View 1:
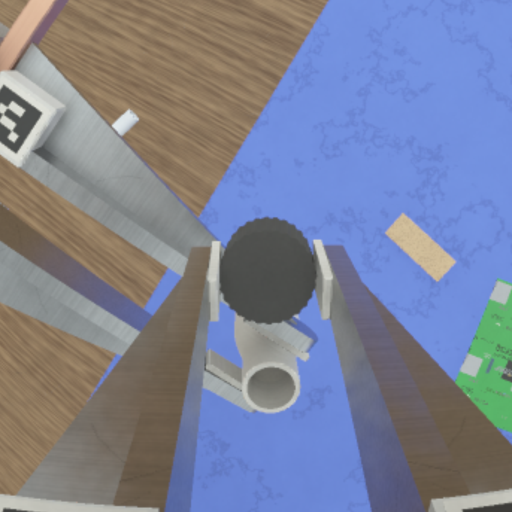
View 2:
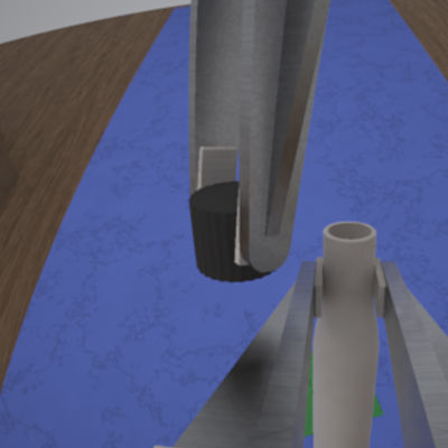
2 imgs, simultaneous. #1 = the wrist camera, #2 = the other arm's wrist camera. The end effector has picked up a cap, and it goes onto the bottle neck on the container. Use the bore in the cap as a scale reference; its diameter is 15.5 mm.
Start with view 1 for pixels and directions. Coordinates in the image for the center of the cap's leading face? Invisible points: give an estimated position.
(268, 259)
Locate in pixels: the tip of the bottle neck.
(271, 388)
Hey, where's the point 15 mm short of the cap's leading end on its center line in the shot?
(267, 276)
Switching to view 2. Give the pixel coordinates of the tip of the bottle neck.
(349, 230)
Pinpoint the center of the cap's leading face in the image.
(239, 260)
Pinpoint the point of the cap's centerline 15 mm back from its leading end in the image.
(234, 202)
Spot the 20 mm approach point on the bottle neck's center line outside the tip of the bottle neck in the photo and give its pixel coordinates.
(351, 161)
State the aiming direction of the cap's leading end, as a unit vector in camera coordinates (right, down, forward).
[0.01, 0.93, 0.36]
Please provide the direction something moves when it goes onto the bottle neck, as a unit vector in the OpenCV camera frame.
[0.00, 0.95, 0.32]
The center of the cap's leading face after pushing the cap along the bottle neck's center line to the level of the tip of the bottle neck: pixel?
(239, 262)
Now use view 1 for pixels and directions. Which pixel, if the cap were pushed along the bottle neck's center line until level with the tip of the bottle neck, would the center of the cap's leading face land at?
(268, 259)
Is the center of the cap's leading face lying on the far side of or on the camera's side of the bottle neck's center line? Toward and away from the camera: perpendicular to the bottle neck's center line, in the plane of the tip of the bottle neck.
Camera's side
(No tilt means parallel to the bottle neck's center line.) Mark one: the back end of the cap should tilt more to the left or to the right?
right
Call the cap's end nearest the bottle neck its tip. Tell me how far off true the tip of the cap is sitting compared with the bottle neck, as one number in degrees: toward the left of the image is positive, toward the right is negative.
-2°
